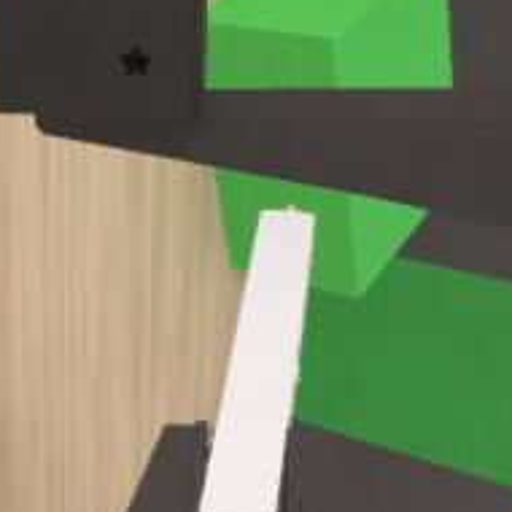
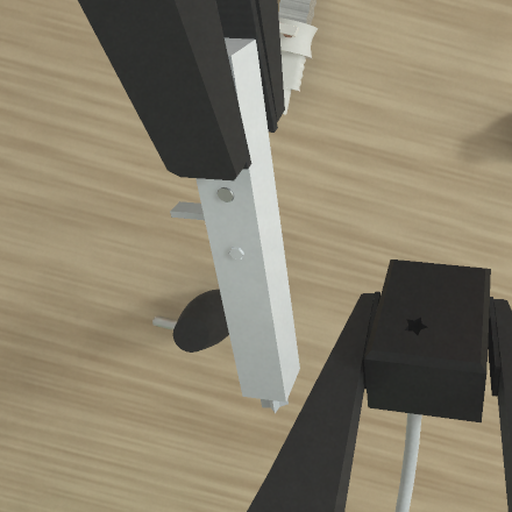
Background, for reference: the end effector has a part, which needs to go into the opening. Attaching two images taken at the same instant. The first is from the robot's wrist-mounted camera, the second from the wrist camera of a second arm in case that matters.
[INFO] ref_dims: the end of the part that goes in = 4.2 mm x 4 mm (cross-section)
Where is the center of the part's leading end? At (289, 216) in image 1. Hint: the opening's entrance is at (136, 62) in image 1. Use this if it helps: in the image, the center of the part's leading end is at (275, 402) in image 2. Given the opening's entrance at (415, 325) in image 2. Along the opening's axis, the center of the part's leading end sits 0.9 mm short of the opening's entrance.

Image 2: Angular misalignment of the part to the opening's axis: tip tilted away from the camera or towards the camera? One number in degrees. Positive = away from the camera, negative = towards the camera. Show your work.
If it were straight, the part would be seen about 36° from end-on
It's seen about 40° from end-on
Its tail end leans 40 - 36 = 4° away from the camera, so its tip points towards the camera
So: -4
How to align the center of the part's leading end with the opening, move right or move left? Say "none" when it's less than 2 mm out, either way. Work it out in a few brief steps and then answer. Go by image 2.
Tip at (275, 402), opening at (415, 325)
Gap along the axis ≈ 0.9 mm
Pushed straight in, it lands at (276, 406)
Its miss has a component of 146.2 px left
Scale that way ≈ 5.73 px/mm
Offset = 146.2 / 5.73 = 25.5 mm
So: right
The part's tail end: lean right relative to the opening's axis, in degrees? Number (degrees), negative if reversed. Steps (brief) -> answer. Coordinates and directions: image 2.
Tip at (275, 402)
30 mm back along its center line: (250, 254)
If it were straight, that would be at (242, 266)
The difference has a component of 6.0 px right
At about 7.69 px/mm, that's 6.0 / 7.69 = 0.8 mm
Its tail end leans asin(0.8 / 30) = 2° that way, so its tip points left
So: 2
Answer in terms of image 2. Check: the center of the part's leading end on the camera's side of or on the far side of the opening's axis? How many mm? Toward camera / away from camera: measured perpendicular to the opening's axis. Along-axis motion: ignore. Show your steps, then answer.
Image 2: tip at (275, 402), opening at (415, 325)
Image 1: tip at (289, 216), opening at (136, 62)
Let g be the gap along the axis, d the offset away from image 2's camera, and s the offset to the right in image 2
s ≈ -25.5 mm
In image 2 it looks -12.0 mm out along the axis: 0.65 g + 0.74 d + 0.14 s = -12.0
In image 1 it looks 24.2 mm across the axis (right is positive): -0.84 d - 0.54 s = 24.2
Solving: g = 1.2 mm, d = -12.4 mm
So: camera's side, 12.4 mm
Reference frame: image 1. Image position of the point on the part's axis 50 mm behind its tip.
(246, 480)
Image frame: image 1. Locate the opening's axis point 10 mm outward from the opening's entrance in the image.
(126, 96)
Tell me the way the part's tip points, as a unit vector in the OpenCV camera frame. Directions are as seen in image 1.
[0.14, -0.47, 0.87]
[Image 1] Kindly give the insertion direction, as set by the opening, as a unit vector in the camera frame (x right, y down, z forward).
[0.06, -0.48, 0.88]
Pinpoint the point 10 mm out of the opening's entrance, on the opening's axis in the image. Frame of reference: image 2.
(415, 288)
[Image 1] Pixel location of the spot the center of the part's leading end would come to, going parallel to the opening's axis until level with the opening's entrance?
(289, 213)
